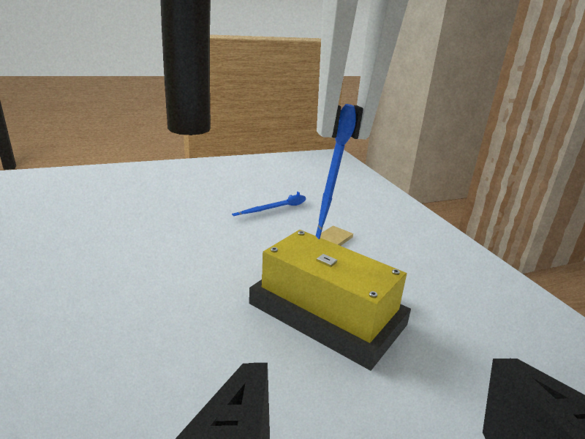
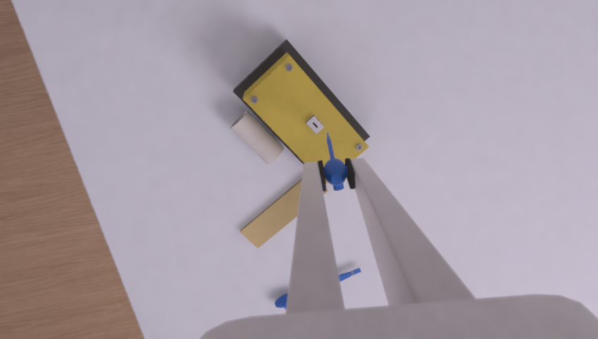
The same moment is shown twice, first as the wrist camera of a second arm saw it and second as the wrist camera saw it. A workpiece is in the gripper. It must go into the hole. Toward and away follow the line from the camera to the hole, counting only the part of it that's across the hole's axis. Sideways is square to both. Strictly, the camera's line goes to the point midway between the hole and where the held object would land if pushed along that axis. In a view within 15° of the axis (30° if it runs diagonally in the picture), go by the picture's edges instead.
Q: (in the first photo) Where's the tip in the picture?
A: [317, 237]

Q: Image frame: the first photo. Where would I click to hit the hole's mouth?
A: [327, 258]

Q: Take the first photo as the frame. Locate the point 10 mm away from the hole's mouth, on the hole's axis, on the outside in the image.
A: [328, 245]

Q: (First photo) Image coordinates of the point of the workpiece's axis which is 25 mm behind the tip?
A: [326, 203]

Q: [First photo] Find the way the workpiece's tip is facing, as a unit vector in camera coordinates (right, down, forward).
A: [-0.18, 0.87, 0.46]

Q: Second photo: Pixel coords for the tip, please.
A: [328, 135]

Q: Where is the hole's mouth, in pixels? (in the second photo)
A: [315, 125]

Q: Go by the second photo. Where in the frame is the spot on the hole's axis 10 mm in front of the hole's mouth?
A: [317, 128]

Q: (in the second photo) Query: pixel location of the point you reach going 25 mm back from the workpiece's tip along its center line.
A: [329, 145]

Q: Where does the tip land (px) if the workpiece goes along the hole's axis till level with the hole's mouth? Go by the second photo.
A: [324, 130]

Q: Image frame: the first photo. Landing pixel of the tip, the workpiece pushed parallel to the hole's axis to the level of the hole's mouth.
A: [315, 256]

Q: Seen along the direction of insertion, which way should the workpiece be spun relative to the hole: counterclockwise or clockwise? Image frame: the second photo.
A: It should be spun counterclockwise.

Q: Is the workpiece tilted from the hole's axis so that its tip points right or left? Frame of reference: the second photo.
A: Right

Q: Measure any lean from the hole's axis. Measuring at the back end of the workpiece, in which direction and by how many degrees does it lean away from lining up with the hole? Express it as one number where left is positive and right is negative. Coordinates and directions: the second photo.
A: +5°

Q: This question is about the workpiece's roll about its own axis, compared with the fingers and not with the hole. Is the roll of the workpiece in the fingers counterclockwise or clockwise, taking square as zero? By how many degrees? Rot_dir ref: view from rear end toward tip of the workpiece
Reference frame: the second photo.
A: Hard to tell from this view: probably between 21° clockwise and 18° counterclockwise. I'd look again from closer, or from another side.

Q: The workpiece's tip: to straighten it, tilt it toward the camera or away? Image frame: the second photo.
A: Toward, by 5°.

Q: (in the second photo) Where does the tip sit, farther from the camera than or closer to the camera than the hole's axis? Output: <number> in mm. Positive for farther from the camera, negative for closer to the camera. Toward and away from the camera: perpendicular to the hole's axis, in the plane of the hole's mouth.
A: +6.6

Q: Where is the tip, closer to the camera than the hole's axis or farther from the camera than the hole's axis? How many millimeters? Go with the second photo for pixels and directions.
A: 6.6 mm farther

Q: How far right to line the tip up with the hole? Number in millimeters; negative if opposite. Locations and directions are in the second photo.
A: -3.9
